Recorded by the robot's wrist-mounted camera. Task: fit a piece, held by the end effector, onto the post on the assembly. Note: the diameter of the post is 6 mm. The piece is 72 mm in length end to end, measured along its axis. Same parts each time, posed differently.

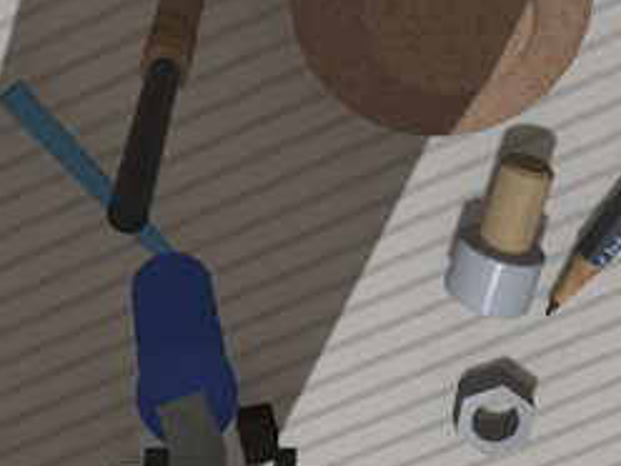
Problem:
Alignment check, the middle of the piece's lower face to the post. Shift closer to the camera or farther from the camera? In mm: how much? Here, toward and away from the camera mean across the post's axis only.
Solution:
7.2 mm closer
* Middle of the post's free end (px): (126, 218)
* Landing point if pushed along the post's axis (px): (173, 274)

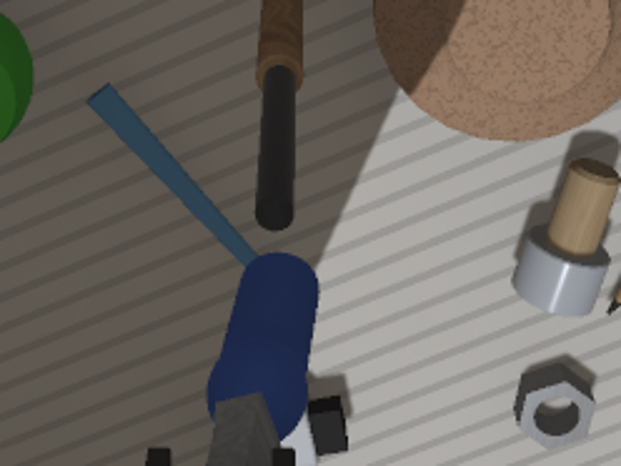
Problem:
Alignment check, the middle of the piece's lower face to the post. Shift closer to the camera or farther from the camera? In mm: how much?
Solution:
2.7 mm closer
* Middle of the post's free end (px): (274, 216)
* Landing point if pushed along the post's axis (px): (281, 233)

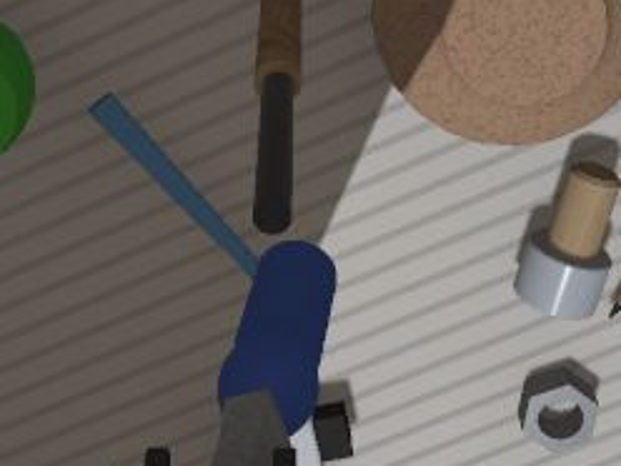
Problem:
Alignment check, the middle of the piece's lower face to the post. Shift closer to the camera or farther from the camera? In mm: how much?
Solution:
0.7 mm farther
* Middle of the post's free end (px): (272, 220)
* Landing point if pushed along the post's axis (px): (297, 216)

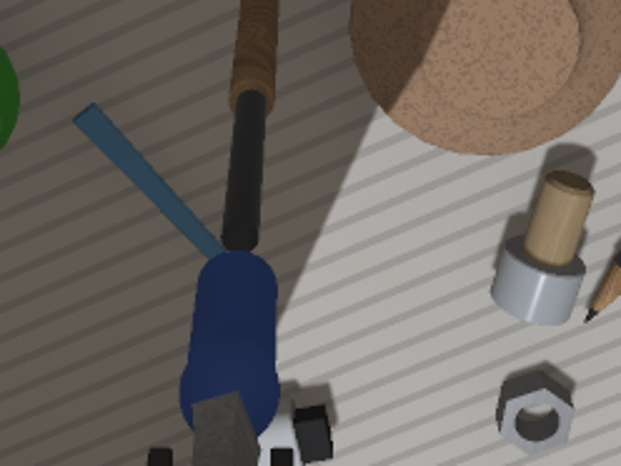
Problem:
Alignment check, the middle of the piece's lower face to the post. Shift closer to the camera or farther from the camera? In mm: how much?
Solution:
5.1 mm farther
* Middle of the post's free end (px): (239, 241)
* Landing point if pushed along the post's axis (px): (243, 211)

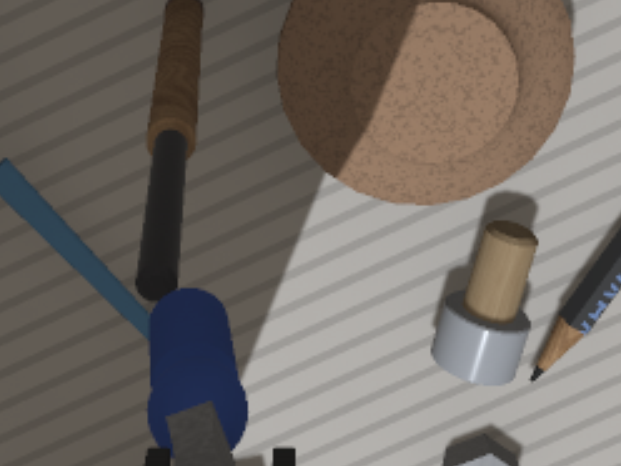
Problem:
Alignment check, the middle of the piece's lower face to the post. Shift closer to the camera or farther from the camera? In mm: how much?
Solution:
4.5 mm closer
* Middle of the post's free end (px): (156, 286)
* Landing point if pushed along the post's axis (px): (189, 317)

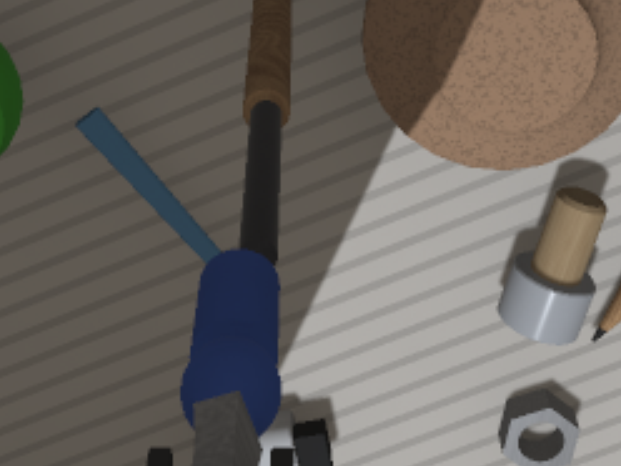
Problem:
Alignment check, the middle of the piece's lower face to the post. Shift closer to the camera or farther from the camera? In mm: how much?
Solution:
4.1 mm farther
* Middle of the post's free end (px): (257, 259)
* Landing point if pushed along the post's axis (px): (243, 234)

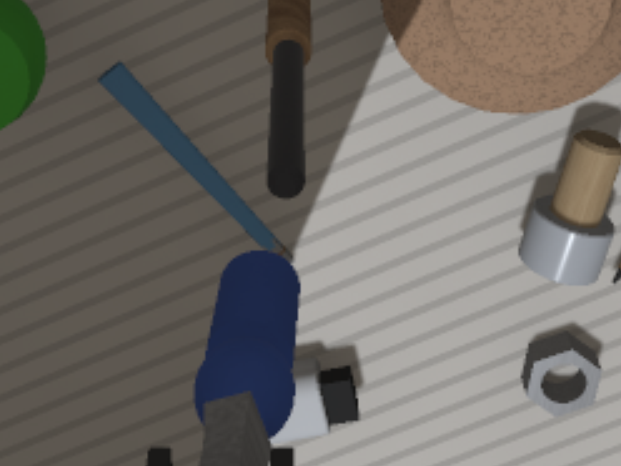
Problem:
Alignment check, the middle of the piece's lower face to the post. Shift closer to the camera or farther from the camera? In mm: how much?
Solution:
4.1 mm closer
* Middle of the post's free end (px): (285, 184)
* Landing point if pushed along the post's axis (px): (264, 208)

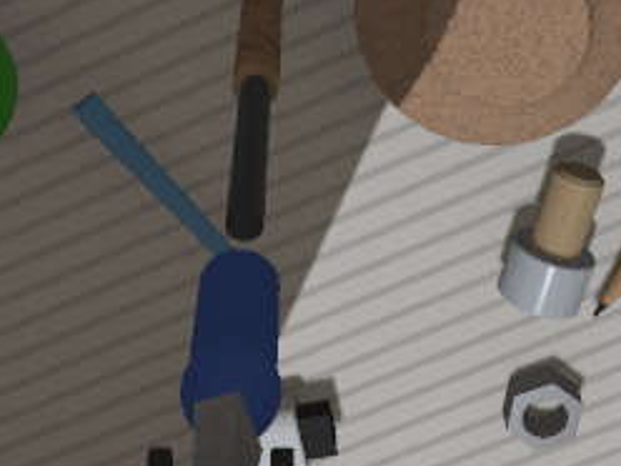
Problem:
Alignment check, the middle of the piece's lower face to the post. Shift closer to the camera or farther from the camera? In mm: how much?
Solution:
0.0 mm
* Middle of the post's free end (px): (244, 227)
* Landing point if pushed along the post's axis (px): (244, 227)
